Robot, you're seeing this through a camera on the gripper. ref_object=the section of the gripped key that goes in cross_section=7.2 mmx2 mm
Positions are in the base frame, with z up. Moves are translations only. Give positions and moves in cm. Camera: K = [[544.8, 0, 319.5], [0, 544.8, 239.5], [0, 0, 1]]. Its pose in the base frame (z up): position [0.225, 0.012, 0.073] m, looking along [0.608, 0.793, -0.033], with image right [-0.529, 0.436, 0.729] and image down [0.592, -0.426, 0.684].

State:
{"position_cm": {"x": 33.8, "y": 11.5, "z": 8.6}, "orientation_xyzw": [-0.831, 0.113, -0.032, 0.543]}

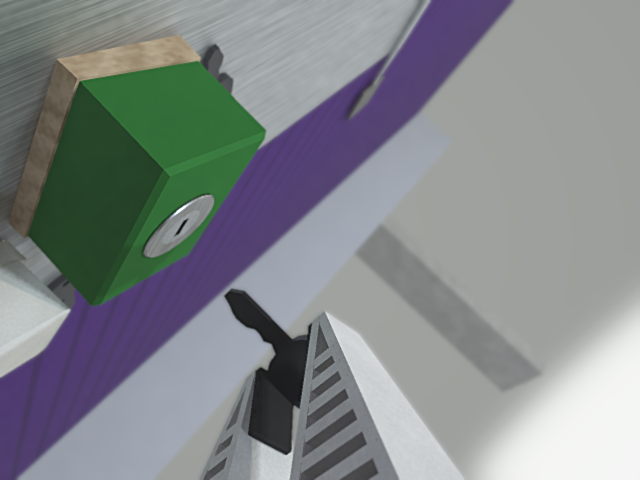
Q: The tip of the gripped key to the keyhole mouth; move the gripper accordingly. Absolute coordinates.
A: {"x": 33.8, "y": 12.0, "z": 6.4}
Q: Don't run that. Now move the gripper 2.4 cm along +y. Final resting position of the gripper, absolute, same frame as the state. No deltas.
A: {"x": 33.8, "y": 13.9, "z": 8.6}
